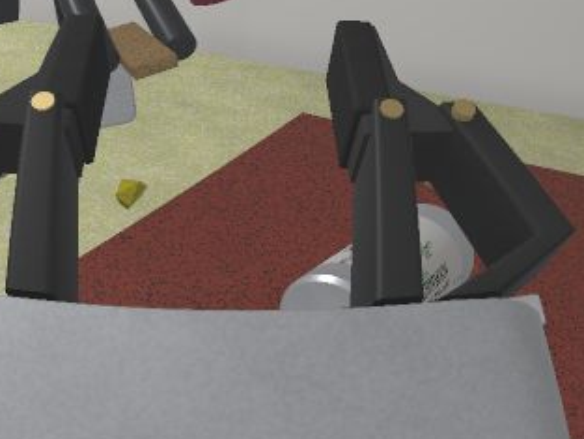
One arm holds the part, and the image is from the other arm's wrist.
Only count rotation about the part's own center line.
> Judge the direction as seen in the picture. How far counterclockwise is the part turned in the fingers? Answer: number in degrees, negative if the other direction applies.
7
